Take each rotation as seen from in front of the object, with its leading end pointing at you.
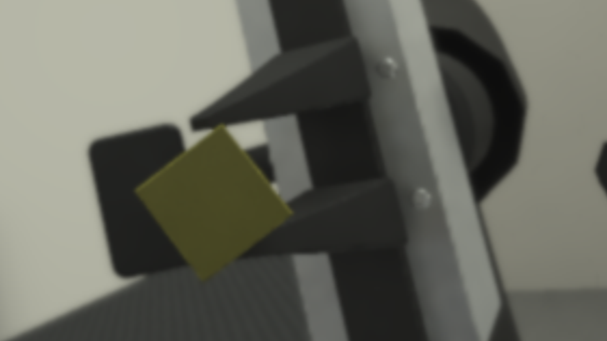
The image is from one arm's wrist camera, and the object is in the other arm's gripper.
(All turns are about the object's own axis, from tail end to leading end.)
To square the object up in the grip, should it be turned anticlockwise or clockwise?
clockwise
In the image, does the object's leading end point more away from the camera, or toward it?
toward
